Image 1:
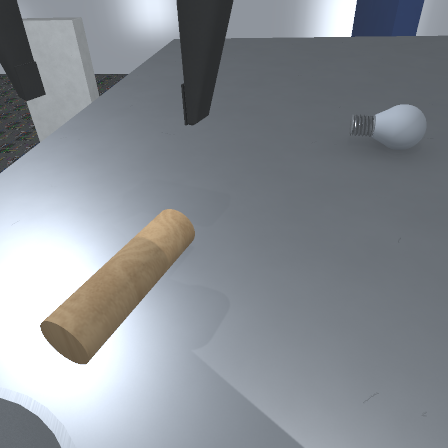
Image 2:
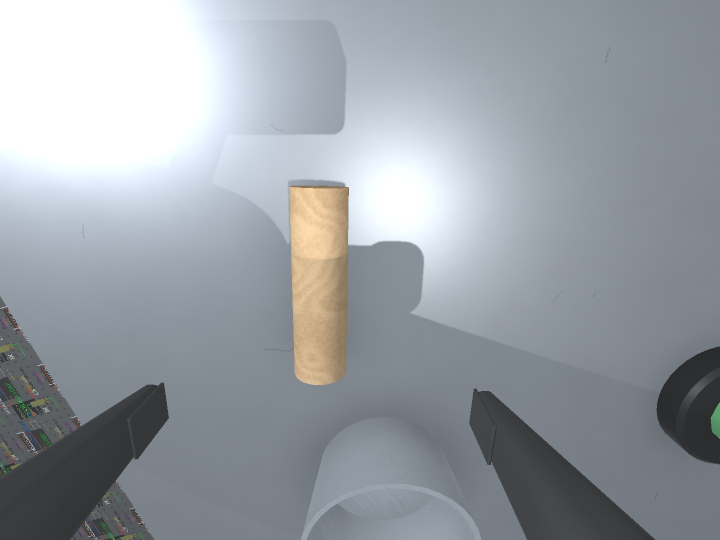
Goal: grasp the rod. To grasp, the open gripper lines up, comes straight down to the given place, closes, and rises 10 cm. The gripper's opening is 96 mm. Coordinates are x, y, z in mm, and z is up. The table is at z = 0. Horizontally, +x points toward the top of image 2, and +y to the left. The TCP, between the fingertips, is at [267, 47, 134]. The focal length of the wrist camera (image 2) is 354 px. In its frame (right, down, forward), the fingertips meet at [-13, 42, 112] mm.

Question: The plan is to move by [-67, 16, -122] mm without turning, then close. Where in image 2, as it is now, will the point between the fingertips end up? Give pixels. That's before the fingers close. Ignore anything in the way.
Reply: [318, 374]

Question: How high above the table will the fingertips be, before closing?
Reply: 11 mm

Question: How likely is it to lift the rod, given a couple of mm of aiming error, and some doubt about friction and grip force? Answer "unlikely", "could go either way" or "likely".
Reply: unlikely
